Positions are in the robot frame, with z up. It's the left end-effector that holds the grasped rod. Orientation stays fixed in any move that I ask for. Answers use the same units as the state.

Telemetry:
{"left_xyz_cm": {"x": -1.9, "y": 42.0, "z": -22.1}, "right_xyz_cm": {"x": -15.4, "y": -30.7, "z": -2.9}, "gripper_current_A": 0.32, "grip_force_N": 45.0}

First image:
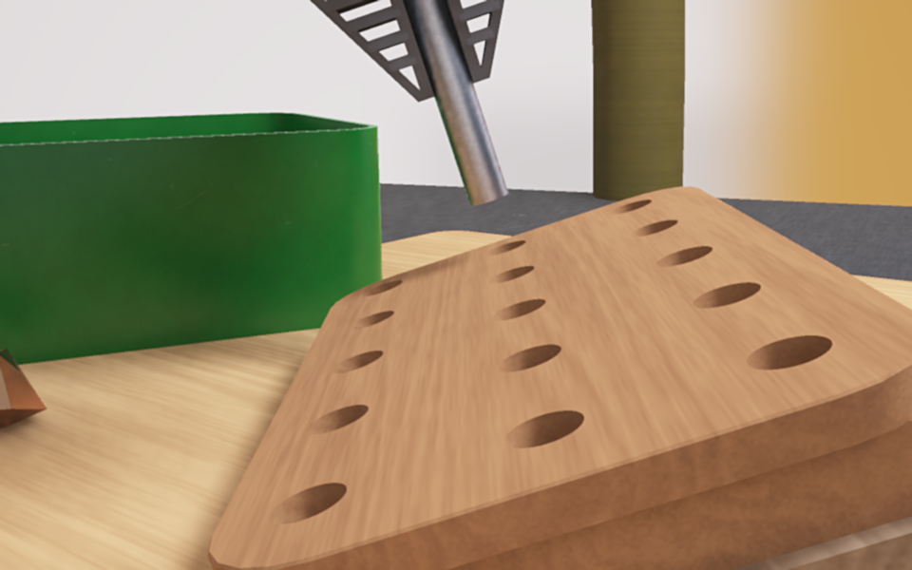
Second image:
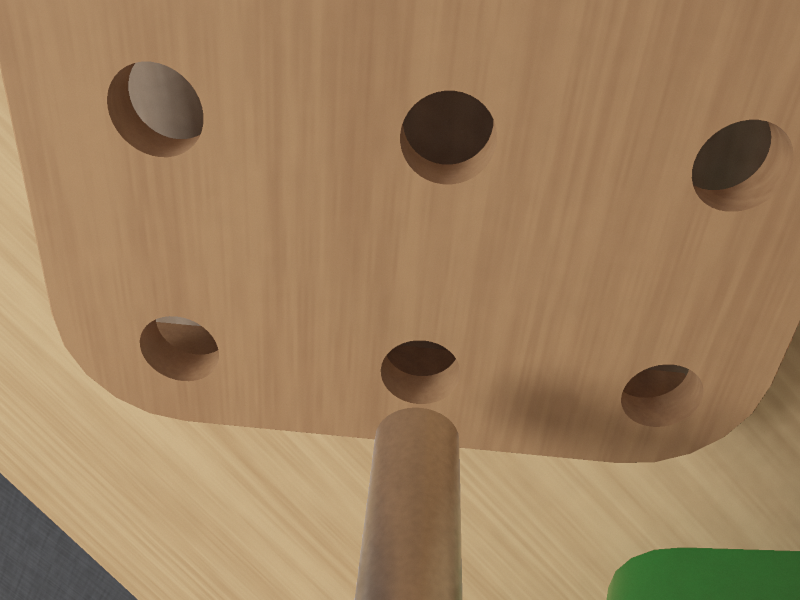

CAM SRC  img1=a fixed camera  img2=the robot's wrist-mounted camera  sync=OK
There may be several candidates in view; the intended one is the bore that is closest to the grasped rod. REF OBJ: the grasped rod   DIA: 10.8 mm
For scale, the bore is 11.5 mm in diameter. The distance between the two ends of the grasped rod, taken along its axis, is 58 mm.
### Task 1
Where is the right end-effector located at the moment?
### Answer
{"x": -15.4, "y": -30.7, "z": -2.9}
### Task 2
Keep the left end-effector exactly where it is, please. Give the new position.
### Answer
{"x": -1.9, "y": 42.0, "z": -22.1}
